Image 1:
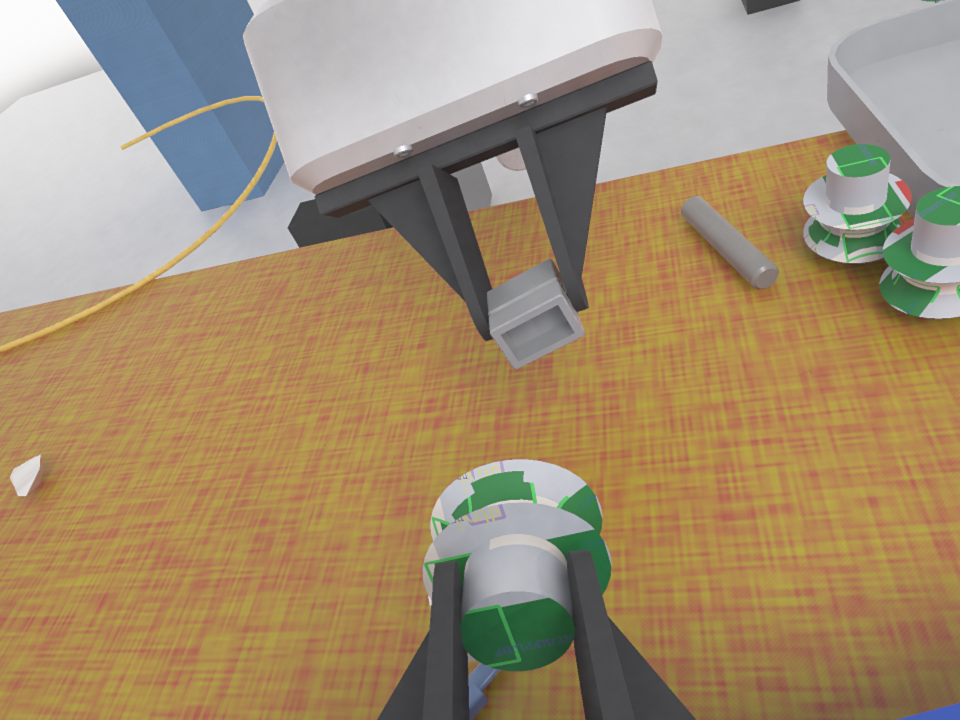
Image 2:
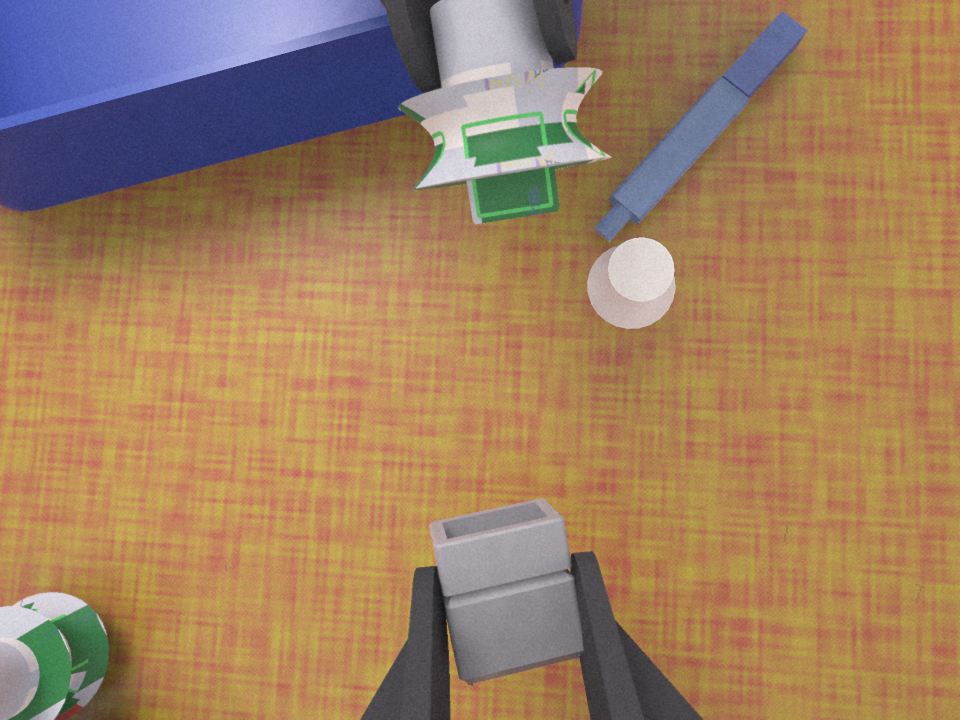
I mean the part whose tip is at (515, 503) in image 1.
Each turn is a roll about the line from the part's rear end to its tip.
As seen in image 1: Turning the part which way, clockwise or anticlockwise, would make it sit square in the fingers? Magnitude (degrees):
12° clockwise
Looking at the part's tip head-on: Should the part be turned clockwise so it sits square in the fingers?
no
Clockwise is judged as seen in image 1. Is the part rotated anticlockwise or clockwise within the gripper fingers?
anticlockwise
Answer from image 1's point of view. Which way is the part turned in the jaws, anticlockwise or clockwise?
anticlockwise
